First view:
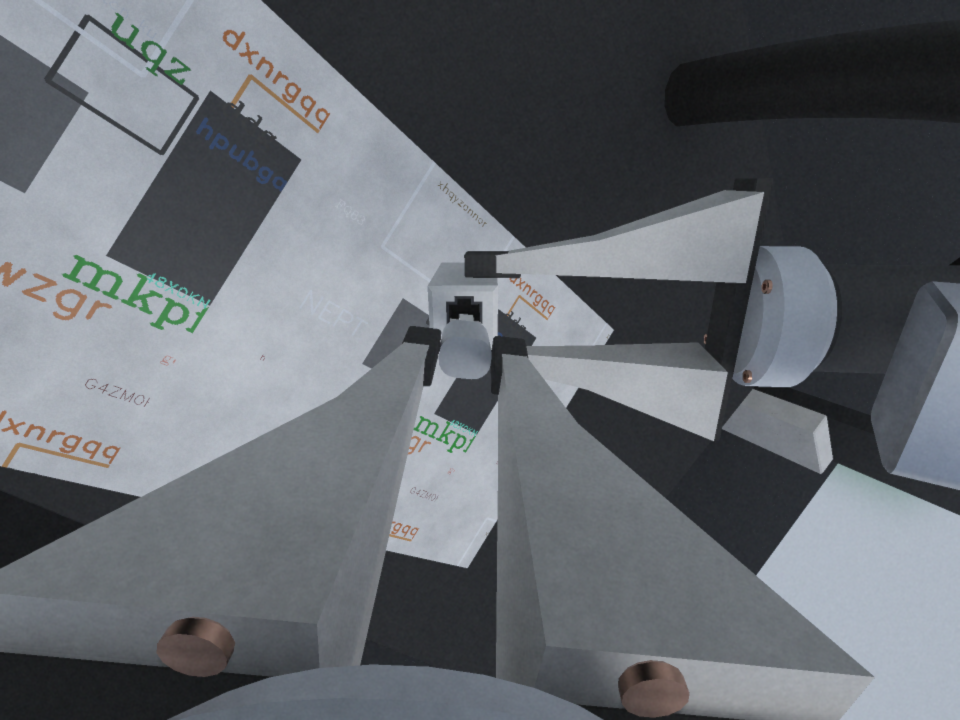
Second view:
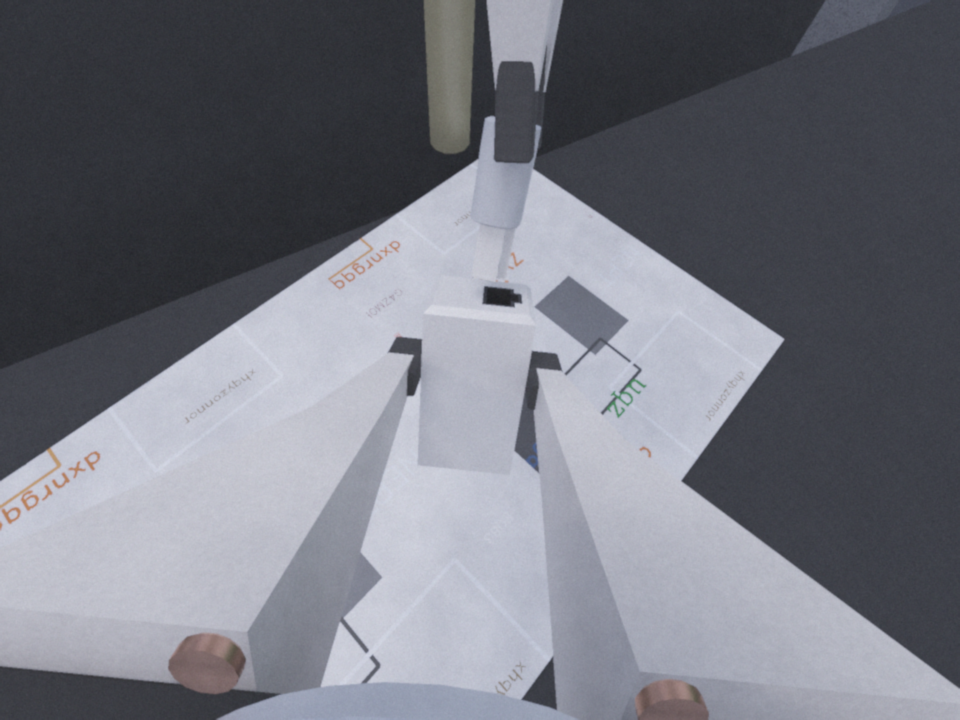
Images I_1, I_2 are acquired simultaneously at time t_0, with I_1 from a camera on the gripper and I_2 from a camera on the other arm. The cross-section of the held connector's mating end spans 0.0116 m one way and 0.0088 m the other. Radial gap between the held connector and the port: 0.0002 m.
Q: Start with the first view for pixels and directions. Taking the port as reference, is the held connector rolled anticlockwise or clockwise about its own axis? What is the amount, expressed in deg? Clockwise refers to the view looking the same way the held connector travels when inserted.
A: Clockwise, 7°
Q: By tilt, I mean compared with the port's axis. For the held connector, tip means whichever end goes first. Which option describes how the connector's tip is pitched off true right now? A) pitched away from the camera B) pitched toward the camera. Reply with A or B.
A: A
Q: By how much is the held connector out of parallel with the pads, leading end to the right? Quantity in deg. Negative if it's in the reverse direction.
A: -2
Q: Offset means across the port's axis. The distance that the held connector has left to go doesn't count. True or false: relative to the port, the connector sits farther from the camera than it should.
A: True
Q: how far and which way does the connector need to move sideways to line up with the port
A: 1.2 mm left
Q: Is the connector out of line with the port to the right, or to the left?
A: right
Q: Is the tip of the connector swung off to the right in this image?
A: No.
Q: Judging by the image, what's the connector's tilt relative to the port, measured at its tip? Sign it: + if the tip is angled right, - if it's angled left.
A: -2°
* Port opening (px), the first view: (464, 313)
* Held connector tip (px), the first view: (464, 328)
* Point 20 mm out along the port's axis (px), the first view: (461, 328)
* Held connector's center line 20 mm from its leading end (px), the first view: (464, 342)
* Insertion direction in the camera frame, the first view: [0.02, -0.36, 0.93]
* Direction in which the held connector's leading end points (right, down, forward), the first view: [-0.04, -0.30, 0.95]
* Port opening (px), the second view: (498, 296)
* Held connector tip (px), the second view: (486, 272)
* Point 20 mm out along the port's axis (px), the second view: (507, 226)
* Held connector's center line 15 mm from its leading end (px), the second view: (496, 219)
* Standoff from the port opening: 6.9 mm
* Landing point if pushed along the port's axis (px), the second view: (484, 295)
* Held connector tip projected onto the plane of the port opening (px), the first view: (465, 323)
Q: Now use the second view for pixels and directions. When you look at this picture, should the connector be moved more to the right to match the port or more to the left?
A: right
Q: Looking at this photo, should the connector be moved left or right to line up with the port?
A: It should be moved right.
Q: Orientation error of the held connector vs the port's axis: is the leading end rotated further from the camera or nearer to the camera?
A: Further
